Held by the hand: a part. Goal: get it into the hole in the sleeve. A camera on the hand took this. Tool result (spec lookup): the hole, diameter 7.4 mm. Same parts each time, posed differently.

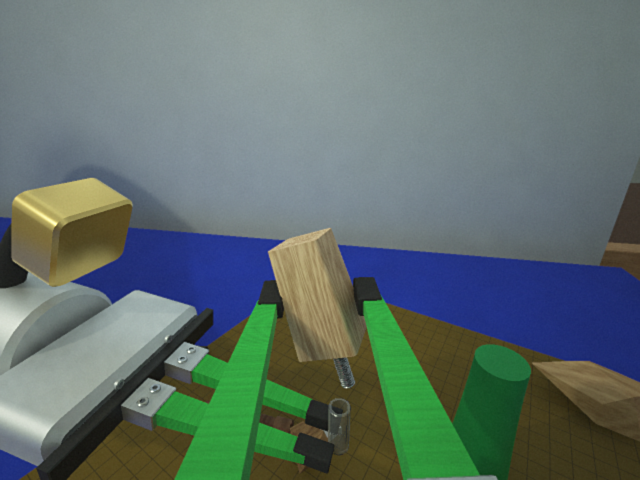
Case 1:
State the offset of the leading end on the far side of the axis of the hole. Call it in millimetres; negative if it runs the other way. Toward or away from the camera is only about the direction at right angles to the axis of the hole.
1.5
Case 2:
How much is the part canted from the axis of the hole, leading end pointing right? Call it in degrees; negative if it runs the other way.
19
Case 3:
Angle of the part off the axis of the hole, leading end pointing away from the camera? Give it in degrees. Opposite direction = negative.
-10
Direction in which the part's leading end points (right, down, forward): [0.30, 0.94, 0.16]
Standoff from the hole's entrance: 12.0 mm

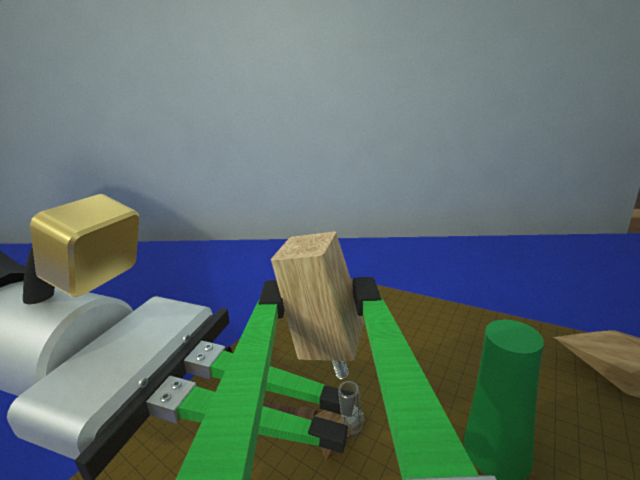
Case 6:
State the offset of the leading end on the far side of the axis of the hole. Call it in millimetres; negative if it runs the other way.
3.3
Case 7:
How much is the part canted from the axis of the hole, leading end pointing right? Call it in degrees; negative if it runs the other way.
8
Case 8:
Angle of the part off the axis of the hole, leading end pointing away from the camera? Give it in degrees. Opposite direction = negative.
0
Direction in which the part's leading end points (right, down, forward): [0.24, 0.90, 0.37]
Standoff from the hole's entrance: 5.9 mm

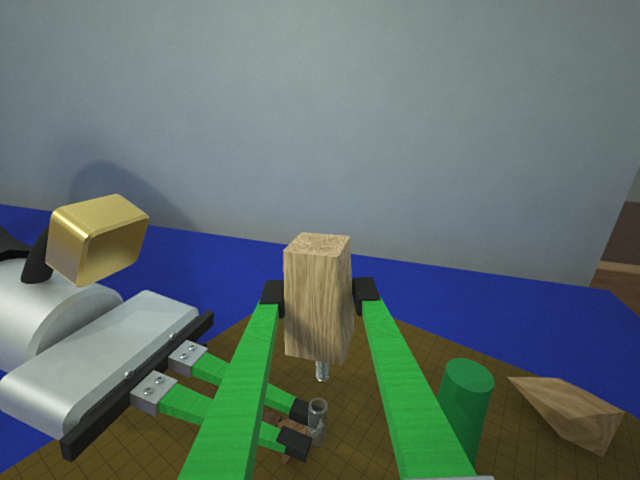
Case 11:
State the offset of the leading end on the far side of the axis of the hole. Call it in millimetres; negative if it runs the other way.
-6.6
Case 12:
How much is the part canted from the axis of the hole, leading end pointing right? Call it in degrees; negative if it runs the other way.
4
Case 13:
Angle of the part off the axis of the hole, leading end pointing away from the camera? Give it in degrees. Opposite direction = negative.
1
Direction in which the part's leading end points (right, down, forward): [0.03, 0.93, 0.37]
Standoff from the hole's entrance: 25.5 mm

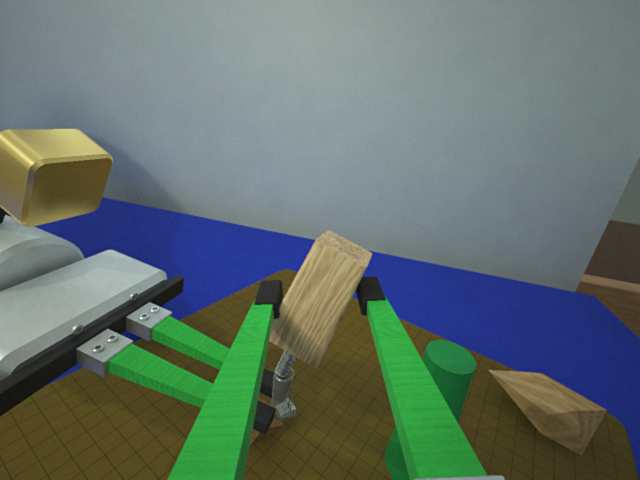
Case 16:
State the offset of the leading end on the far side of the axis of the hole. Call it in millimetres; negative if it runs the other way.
-2.7
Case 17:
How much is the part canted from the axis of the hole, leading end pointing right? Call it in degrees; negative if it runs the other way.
-18
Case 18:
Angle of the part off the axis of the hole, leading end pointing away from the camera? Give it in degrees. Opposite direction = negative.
-1
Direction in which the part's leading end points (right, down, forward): [-0.41, 0.86, 0.31]
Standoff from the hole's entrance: 3.1 mm

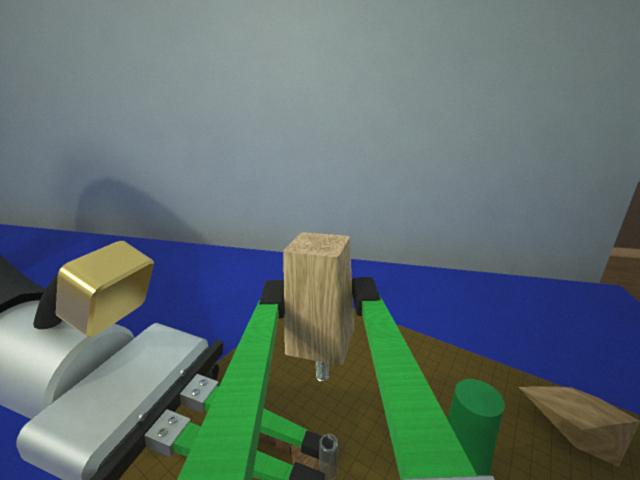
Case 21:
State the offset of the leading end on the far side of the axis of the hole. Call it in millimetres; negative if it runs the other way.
-0.7
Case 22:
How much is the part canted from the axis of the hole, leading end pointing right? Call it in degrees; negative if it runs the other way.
1
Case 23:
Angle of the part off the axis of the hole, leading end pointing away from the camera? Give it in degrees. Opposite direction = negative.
0
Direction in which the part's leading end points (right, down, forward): [0.03, 0.93, 0.37]
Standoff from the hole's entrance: 45.1 mm

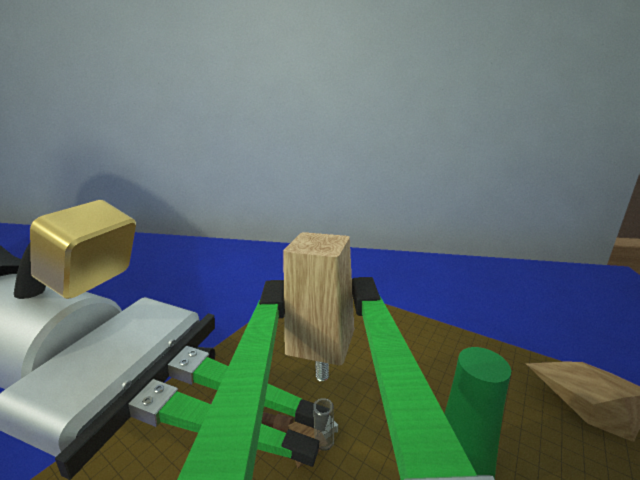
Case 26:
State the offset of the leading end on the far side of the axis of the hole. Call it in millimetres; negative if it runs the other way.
0.0
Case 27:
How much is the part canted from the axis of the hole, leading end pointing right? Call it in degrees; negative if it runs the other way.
0
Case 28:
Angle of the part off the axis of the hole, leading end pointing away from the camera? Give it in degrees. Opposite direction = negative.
0
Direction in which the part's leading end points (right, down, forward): [0.03, 0.93, 0.37]
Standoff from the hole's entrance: 18.7 mm

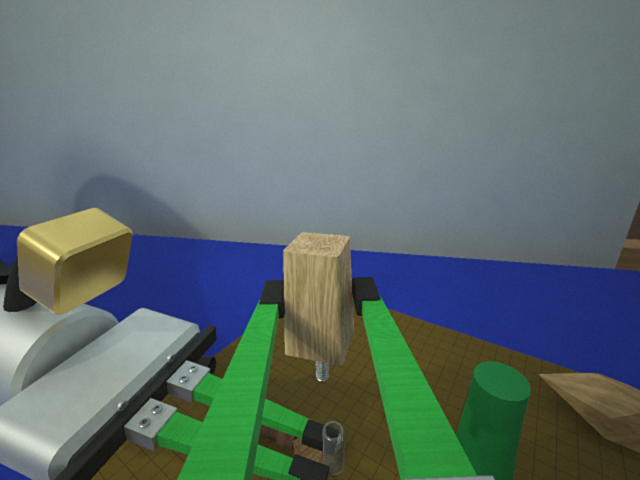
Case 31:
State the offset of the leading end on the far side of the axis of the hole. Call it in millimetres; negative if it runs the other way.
12.0
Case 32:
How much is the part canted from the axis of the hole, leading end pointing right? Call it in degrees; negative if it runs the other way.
0
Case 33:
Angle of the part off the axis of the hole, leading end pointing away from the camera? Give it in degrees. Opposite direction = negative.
0
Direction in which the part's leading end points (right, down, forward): [0.03, 0.93, 0.37]
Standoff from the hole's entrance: 19.7 mm

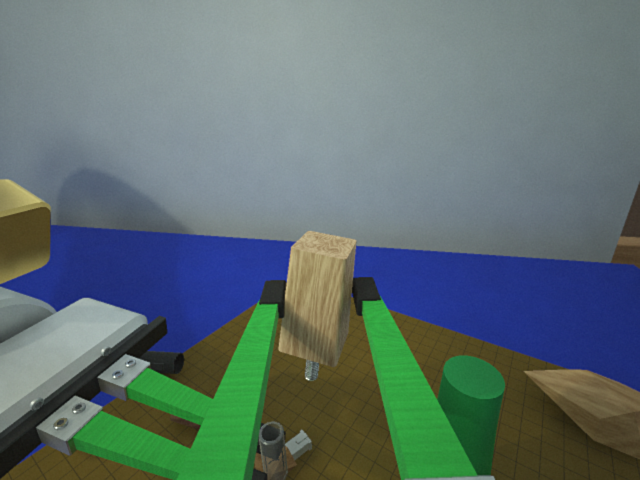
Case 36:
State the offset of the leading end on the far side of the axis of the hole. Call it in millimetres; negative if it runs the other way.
23.3
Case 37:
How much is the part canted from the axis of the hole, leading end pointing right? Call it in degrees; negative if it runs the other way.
-7
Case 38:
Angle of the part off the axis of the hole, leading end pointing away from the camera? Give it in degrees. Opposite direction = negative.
1
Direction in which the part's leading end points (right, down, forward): [-0.09, 0.92, 0.37]
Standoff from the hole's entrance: 2.4 mm
